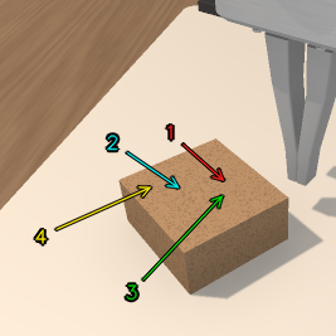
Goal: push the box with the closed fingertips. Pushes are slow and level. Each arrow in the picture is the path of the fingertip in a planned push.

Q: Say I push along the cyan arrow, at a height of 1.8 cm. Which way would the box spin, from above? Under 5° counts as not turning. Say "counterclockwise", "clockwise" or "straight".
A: straight
